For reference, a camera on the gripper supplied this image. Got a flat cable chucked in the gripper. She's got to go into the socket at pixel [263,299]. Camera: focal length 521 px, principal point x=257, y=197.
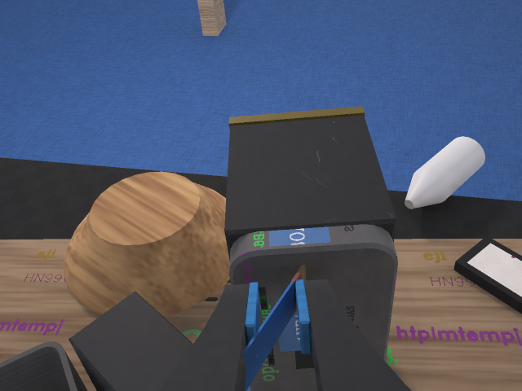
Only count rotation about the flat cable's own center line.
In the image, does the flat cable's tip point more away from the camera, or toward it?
Away
